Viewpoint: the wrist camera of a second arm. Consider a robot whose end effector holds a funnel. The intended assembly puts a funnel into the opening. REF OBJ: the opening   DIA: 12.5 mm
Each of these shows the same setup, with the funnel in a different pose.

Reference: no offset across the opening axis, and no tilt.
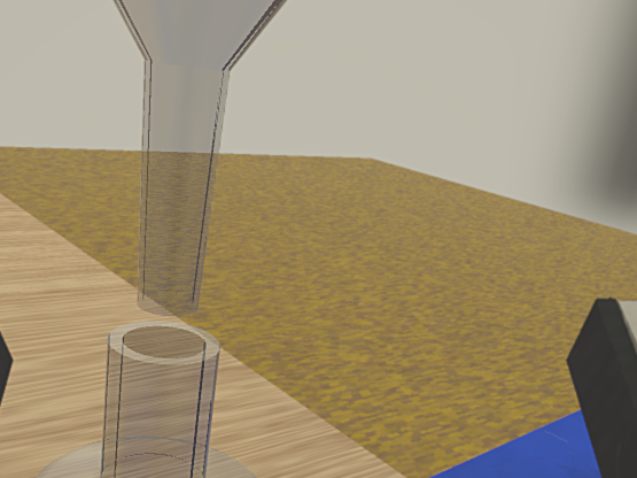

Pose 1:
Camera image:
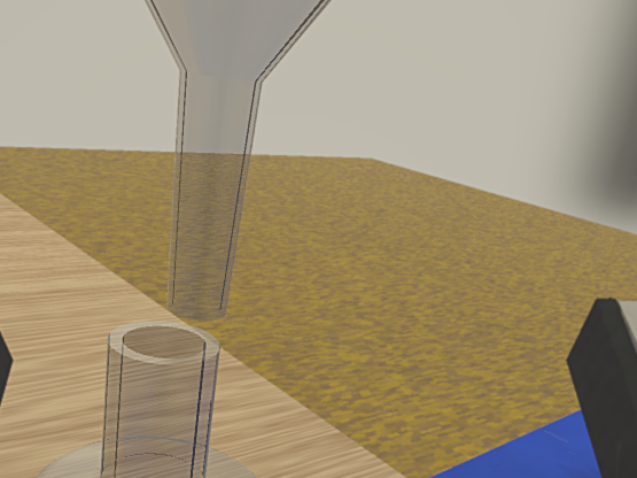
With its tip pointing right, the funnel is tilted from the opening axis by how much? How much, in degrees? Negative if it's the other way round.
0
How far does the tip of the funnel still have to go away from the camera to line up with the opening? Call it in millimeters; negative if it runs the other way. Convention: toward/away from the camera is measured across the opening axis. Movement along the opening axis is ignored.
-1.7
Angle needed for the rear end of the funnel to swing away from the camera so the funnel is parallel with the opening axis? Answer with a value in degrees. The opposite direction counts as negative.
0
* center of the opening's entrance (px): (164, 341)
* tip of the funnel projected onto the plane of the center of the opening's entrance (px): (193, 339)

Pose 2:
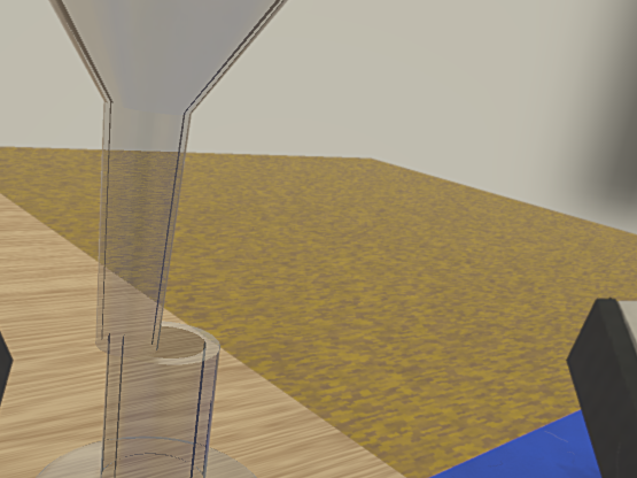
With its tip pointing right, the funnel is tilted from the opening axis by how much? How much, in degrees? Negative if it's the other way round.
-1
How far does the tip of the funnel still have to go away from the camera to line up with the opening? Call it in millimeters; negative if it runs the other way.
2.9
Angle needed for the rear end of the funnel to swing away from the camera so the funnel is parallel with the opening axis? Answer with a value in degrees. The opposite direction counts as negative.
1
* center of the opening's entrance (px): (164, 341)
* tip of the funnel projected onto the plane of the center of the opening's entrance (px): (126, 346)
